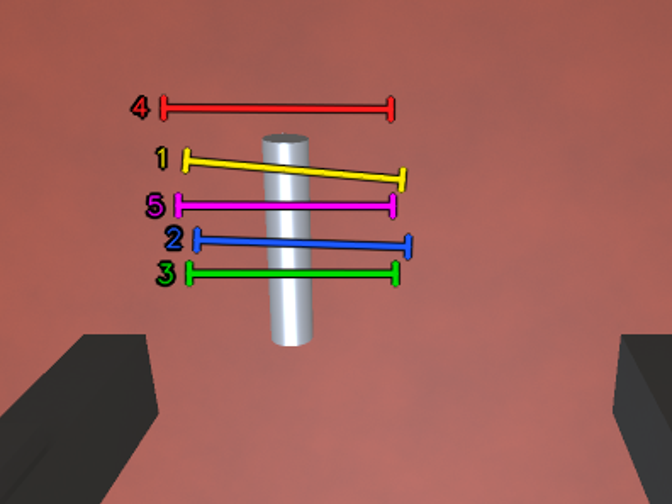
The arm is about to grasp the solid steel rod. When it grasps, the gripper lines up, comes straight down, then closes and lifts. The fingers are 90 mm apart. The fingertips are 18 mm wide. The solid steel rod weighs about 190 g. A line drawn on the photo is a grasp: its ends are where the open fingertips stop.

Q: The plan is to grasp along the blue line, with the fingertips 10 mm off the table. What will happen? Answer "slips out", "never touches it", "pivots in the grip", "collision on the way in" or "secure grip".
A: secure grip
